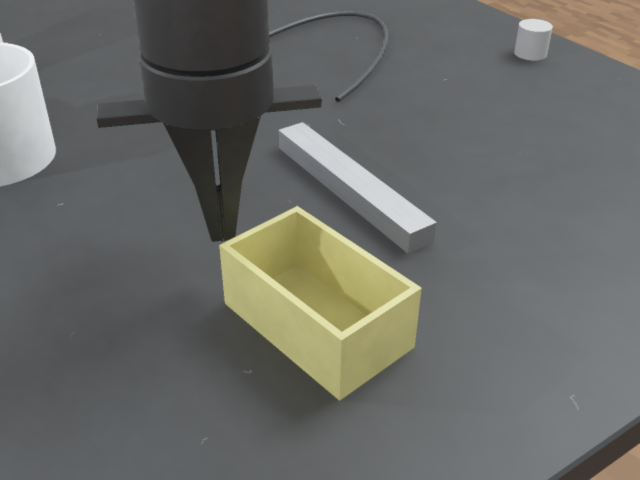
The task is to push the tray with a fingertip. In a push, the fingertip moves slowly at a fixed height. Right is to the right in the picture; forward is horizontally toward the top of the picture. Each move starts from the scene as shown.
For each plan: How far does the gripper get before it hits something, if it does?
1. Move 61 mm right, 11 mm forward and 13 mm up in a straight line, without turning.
About 19 mm
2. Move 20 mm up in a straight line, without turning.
All the way
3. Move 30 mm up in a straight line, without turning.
All the way
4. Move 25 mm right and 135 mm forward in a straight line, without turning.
All the way
